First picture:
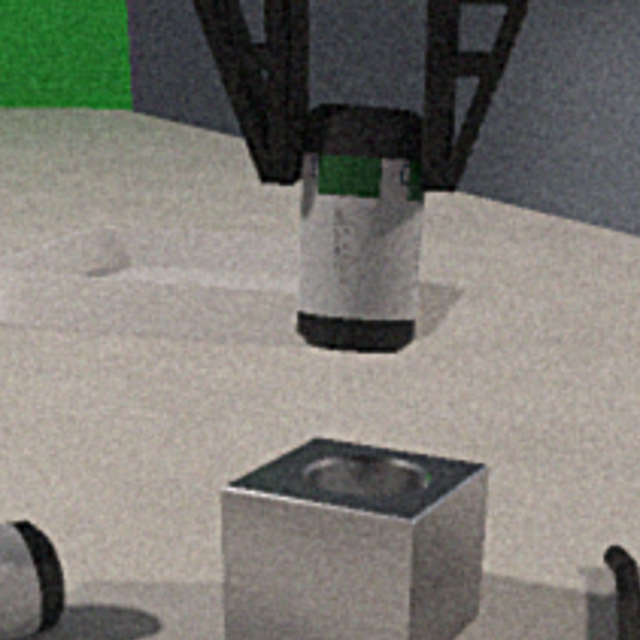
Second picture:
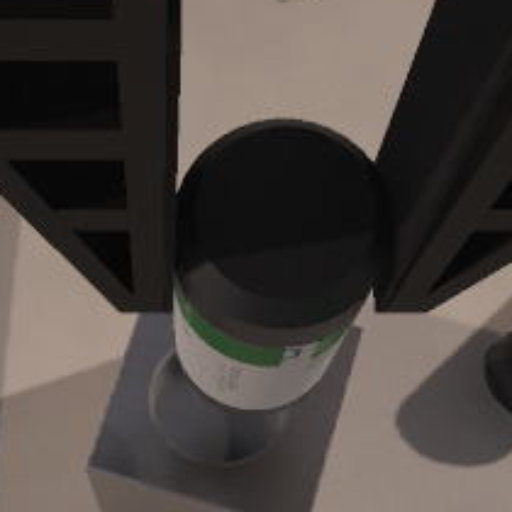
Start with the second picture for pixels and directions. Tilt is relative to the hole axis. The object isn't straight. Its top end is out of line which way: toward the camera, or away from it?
toward
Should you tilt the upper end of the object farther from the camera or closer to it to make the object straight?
farther
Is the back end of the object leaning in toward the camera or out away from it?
toward
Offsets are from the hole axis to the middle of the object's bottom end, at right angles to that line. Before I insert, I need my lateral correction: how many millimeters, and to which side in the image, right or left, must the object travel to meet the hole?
3.0 mm, left
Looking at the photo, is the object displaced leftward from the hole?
No
